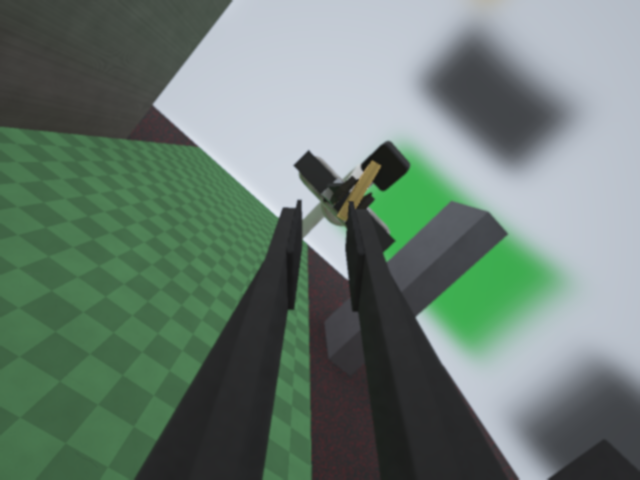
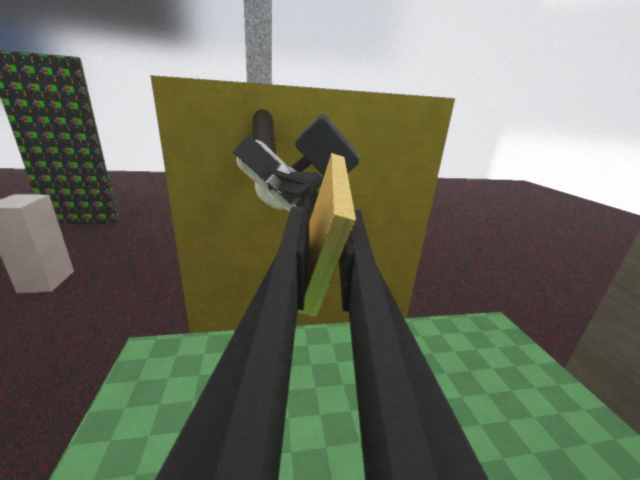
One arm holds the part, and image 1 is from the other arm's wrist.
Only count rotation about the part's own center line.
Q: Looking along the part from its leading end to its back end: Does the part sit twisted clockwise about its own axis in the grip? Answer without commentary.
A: no

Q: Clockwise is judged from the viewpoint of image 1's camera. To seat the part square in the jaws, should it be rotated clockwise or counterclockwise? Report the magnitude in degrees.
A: clockwise, 15.5 degrees

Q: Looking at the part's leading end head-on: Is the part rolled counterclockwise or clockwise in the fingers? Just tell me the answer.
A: counterclockwise

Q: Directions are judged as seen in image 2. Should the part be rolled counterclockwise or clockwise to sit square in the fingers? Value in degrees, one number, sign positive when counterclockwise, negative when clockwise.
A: 15.5
